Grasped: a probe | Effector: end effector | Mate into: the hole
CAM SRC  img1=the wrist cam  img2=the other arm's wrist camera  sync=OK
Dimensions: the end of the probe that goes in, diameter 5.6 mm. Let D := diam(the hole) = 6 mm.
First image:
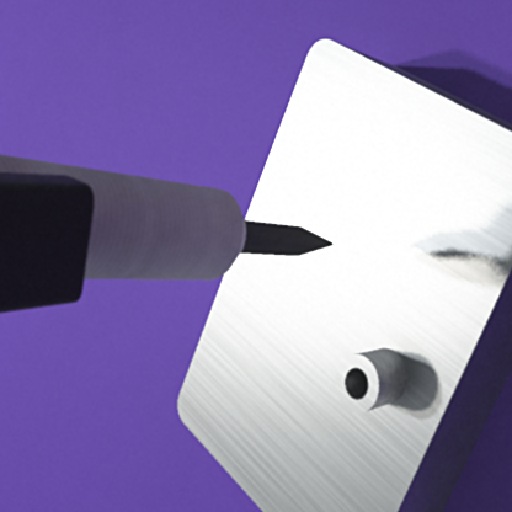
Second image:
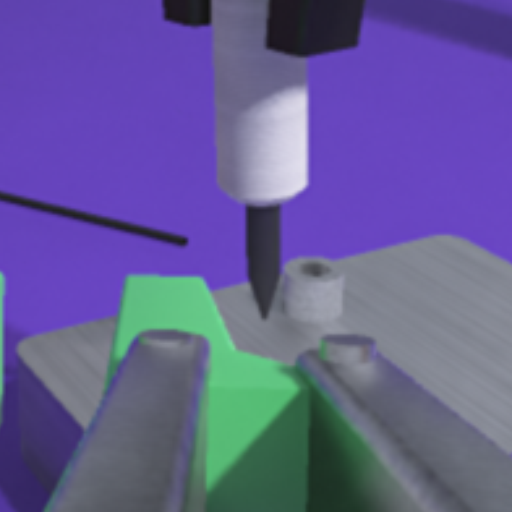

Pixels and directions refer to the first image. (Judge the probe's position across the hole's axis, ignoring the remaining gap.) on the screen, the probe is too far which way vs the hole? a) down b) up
b

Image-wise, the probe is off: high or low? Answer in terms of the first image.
High

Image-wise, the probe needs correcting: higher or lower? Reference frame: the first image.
Lower

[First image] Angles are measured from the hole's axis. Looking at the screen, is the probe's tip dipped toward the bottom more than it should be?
Yes
